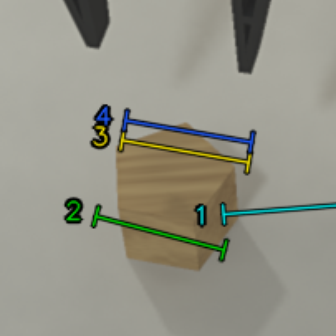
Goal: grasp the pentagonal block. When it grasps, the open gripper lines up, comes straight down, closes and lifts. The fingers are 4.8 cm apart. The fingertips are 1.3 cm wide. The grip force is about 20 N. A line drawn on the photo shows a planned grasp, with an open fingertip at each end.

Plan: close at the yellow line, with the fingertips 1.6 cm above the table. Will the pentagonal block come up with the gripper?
No
